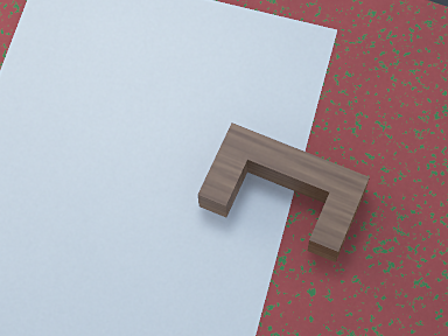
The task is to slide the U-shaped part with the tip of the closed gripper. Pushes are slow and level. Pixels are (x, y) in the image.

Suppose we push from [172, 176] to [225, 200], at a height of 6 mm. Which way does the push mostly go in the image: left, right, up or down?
right

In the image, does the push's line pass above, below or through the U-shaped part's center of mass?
Below it

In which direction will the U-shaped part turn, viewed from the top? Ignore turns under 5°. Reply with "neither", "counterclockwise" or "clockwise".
counterclockwise
